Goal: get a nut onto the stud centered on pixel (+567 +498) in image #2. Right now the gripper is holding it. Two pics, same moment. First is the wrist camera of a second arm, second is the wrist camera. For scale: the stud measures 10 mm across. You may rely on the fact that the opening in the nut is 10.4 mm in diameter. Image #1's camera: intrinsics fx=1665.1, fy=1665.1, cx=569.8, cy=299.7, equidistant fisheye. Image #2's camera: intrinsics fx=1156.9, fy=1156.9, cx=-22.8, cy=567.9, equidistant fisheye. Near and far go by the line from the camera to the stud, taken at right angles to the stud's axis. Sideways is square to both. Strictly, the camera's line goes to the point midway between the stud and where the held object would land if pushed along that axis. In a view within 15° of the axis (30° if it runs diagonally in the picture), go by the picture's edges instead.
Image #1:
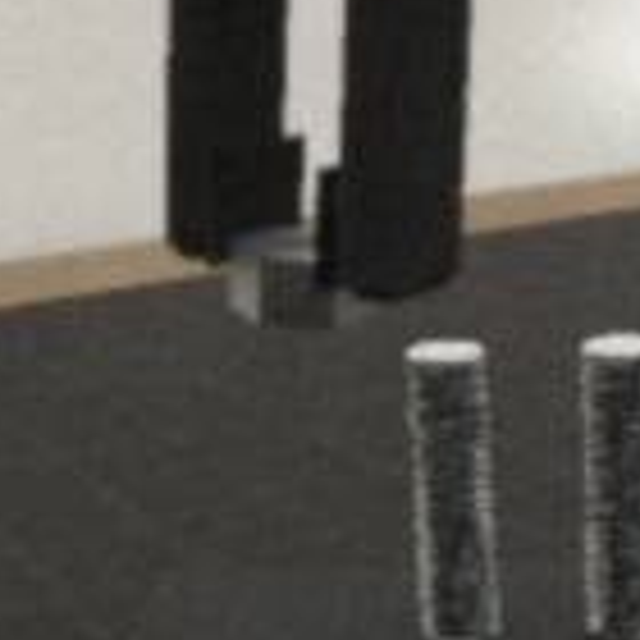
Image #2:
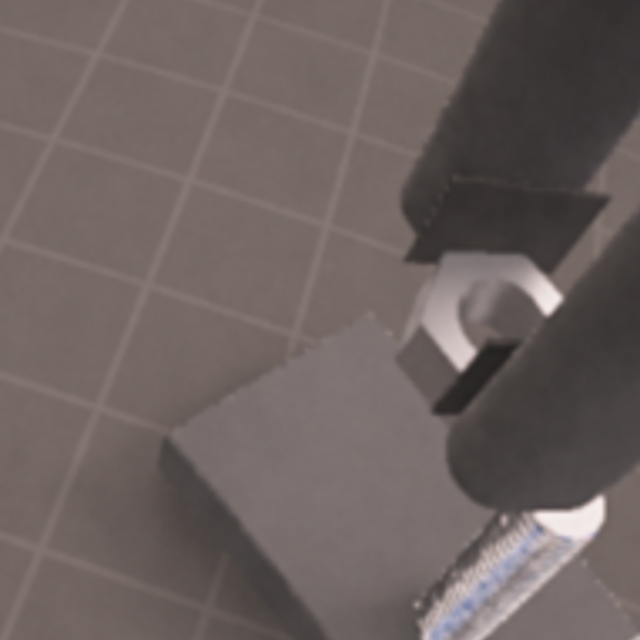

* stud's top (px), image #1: (445, 350)
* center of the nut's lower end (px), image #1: (305, 311)
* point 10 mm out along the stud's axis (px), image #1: (441, 271)
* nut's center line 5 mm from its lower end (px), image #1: (306, 271)
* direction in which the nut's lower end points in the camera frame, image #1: [-0.06, 0.97, 0.26]
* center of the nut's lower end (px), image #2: (473, 362)
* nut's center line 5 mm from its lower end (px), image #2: (491, 339)
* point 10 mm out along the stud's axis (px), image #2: (608, 454)
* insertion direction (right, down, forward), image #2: [0.01, 0.39, 0.92]
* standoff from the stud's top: 6.1 mm
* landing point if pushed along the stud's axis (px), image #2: (454, 392)
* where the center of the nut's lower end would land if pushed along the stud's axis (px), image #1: (308, 359)
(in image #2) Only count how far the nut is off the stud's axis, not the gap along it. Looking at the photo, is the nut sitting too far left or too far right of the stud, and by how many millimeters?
Too far left, 16.9 mm
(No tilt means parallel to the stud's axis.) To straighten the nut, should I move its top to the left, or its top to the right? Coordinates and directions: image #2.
Top to the left
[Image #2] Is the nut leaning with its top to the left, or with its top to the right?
Top to the right
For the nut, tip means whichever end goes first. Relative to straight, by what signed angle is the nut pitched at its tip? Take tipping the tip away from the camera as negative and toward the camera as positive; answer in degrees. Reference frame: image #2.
-3°
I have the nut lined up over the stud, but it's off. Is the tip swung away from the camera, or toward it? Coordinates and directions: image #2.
Away from the camera.
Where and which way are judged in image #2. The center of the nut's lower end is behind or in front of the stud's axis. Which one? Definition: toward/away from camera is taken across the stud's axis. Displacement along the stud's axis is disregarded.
behind
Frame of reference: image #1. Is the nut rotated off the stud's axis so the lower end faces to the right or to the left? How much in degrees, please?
left, 5°
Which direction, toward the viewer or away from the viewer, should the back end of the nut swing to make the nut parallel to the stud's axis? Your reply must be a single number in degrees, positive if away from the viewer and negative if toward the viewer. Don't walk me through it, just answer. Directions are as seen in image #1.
3
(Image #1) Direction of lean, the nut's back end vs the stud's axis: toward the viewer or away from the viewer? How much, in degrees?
toward, 3°
